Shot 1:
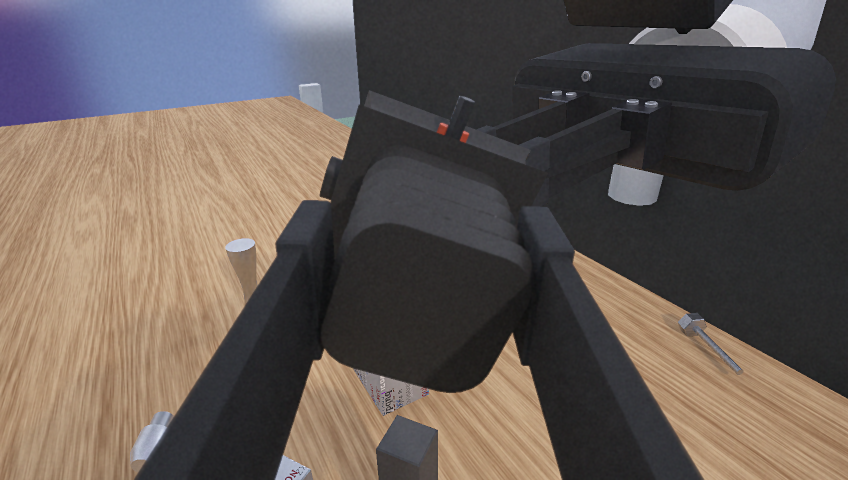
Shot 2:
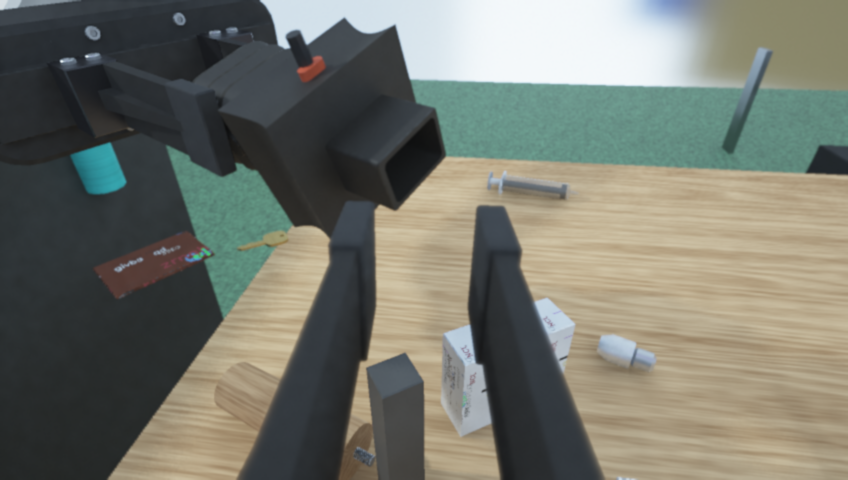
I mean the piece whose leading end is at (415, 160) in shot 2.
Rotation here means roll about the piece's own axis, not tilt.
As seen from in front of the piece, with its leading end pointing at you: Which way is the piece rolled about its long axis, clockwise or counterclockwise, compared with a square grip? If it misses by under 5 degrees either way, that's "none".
Counterclockwise

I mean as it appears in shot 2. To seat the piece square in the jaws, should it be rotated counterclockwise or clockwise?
Clockwise
